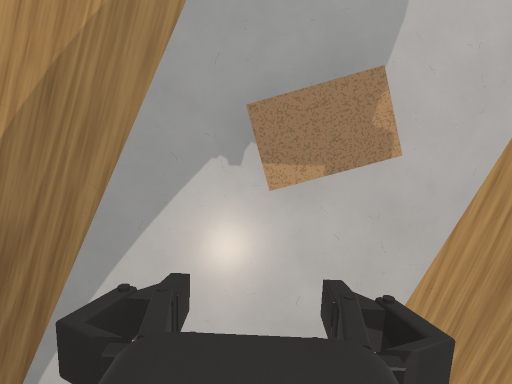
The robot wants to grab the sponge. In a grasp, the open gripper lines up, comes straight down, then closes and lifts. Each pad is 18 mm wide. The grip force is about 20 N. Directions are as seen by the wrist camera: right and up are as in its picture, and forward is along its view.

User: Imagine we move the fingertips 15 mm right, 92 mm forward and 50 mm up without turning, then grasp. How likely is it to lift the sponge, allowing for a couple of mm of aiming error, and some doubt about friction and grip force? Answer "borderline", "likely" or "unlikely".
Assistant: unlikely

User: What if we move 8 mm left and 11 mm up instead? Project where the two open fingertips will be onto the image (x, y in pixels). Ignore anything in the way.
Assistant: (171, 267) and (303, 273)

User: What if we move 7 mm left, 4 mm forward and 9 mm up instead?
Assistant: (177, 270) and (305, 276)
